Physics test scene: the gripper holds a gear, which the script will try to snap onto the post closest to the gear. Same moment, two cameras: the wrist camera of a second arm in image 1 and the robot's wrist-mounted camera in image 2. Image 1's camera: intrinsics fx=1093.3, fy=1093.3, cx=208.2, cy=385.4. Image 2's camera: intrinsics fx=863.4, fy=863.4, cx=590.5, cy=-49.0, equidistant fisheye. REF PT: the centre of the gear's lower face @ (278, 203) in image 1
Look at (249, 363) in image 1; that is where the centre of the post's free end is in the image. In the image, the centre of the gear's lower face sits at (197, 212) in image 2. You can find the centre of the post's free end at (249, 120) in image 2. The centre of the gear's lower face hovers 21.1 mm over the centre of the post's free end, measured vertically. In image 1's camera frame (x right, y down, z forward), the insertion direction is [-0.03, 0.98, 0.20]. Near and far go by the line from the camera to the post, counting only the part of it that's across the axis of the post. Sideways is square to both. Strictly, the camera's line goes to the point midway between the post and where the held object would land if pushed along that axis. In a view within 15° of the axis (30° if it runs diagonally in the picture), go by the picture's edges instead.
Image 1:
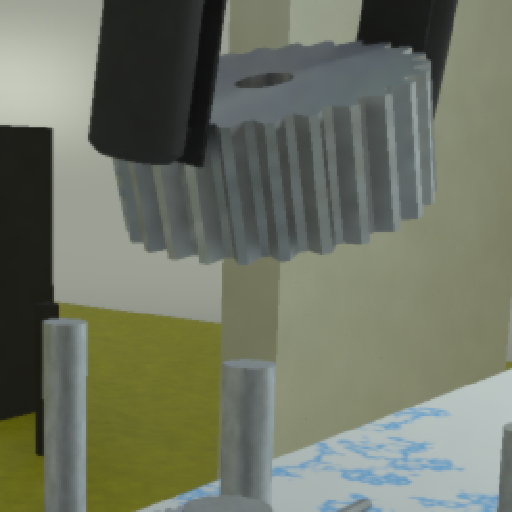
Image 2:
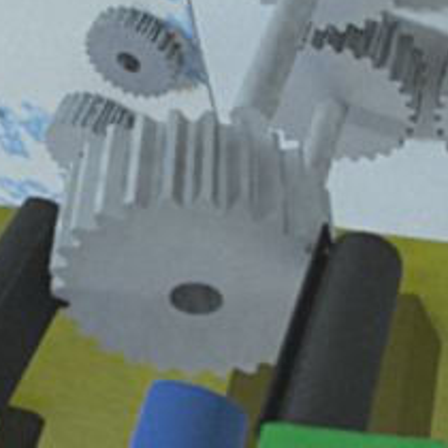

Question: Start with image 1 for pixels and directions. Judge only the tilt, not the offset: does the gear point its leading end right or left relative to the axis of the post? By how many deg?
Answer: 9° right
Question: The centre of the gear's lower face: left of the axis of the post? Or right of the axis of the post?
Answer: right
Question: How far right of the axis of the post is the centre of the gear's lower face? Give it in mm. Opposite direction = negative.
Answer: 3
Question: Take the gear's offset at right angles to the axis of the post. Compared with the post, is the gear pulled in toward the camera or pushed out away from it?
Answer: Pulled in
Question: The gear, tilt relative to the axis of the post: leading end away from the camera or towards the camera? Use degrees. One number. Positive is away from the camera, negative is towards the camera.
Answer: 17
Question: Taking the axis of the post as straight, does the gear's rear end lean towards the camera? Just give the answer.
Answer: yes
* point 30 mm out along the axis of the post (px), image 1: (257, 131)
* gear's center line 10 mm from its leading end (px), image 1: (269, 126)
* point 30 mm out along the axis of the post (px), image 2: (192, 275)
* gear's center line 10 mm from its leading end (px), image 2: (196, 266)
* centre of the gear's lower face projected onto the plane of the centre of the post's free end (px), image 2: (238, 107)
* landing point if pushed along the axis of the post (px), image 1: (272, 366)
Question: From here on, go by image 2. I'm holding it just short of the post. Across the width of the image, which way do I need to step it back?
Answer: To the right.
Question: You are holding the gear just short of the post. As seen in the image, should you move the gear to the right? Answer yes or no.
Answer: Yes
